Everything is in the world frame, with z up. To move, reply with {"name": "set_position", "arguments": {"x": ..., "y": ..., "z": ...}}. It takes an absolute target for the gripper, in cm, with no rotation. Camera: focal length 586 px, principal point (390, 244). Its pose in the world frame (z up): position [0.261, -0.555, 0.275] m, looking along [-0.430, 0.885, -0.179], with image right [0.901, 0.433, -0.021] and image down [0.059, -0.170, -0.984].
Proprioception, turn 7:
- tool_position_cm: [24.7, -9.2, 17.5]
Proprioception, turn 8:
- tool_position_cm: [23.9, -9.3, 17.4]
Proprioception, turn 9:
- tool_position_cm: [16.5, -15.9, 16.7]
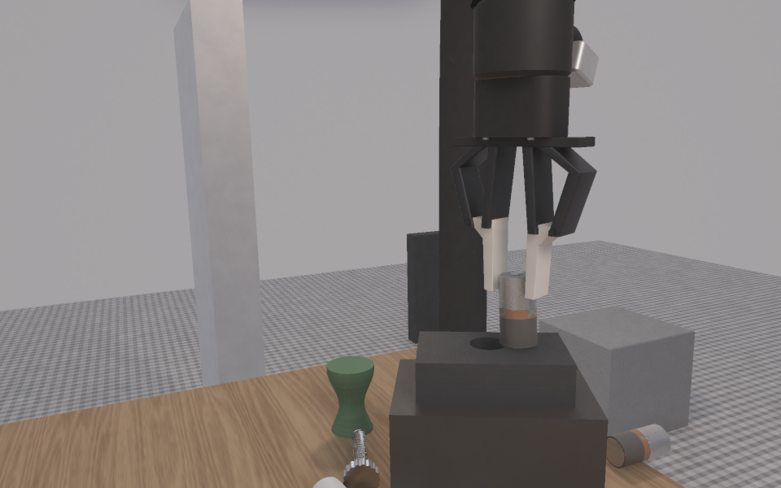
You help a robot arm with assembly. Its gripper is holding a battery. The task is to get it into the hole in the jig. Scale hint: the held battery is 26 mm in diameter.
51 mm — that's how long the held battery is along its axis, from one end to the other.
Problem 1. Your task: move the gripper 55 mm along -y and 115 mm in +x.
{"name": "set_position", "arguments": {"x": 28.0, "y": -21.4, "z": 16.7}}
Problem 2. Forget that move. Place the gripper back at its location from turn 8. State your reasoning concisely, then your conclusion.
Now at [16.5, -15.9, 16.7]
Move by [7.4, 6.6, 0.7]
x: 16.5 + 7.4 = 23.9
y: -15.9 + 6.6 = -9.3
z: 16.7 + 0.7 = 17.4
Answer: {"name": "set_position", "arguments": {"x": 23.9, "y": -9.3, "z": 17.4}}
